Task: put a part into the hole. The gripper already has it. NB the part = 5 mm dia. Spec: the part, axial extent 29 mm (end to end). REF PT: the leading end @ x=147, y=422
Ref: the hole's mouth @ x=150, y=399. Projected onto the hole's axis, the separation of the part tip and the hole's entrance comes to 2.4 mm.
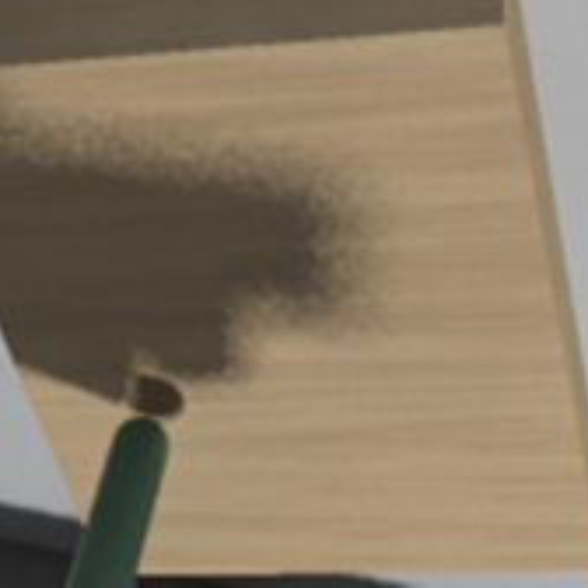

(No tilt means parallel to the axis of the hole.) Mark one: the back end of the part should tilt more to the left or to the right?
right

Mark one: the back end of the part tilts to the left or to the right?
left

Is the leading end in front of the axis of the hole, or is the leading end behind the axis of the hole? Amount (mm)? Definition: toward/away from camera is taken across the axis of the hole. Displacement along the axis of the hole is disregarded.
in front, 0.1 mm
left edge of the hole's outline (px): x=119, y=391
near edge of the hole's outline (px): x=155, y=379
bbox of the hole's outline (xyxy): [119, 377, 182, 420]
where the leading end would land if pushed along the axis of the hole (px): x=152, y=398
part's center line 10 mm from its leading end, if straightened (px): x=122, y=533
